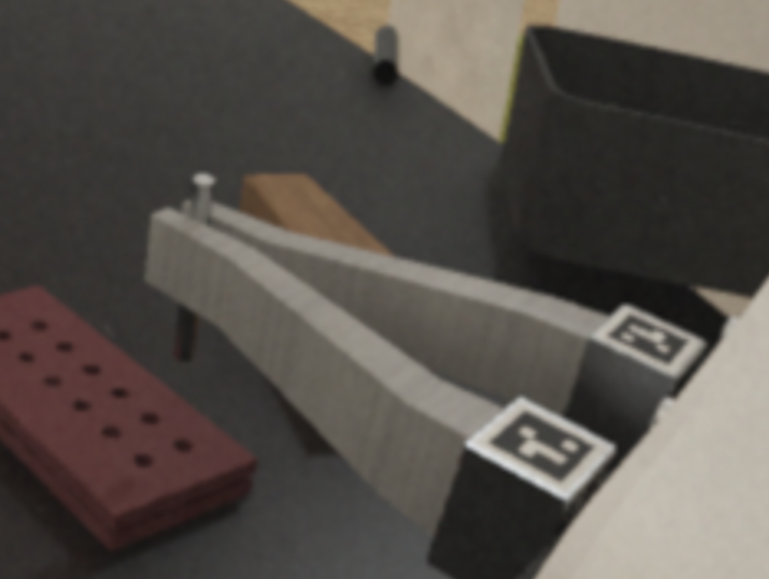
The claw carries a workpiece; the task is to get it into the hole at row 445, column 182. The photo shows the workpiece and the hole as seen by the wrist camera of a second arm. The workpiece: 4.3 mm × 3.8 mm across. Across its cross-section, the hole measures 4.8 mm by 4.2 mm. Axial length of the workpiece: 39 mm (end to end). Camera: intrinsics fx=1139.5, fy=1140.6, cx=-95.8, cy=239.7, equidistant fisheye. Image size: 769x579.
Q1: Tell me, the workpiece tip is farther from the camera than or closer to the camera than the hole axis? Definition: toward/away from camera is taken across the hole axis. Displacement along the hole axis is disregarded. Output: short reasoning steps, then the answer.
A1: Tip at [183, 358], hole at [182, 445]
Gap along the axis ≈ 19.0 mm
Pushed straight in, it lands at [171, 436]
Its miss has a component of 7.6 px farther from the camera
Scale that way ≈ 2.8 px/mm
Offset = 7.6 / 2.8 = 2.7 mm
Answer: farther
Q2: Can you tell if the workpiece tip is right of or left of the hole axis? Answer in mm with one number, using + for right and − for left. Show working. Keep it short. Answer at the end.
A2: Tip at [183, 358], hole at [182, 445]
Gap along the axis ≈ 19.0 mm
Pushed straight in, it lands at [171, 436]
Its miss has a component of 13.0 px left
Scale that way ≈ 4.81 px/mm
Offset = 13.0 / 4.81 = 2.7 mm
Answer: -2.7
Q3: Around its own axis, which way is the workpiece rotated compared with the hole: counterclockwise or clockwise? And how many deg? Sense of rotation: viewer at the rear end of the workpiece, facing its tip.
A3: Can't tell exactly from this view: probably between 42° clockwise and 20° counterclockwise. I'd look again from closer, or from another side.
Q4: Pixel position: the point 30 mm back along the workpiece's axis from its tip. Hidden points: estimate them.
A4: [199, 220]
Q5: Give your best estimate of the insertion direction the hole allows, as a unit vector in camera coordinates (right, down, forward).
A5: [0.00, 0.90, 0.44]
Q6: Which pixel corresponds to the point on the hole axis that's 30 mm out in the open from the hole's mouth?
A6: [202, 318]
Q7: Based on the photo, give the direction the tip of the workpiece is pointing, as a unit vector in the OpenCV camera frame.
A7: [0.01, 0.90, 0.44]
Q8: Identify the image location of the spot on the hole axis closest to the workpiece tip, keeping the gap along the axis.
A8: [195, 367]
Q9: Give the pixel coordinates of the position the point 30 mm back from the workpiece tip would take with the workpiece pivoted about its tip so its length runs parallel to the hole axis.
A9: [201, 221]
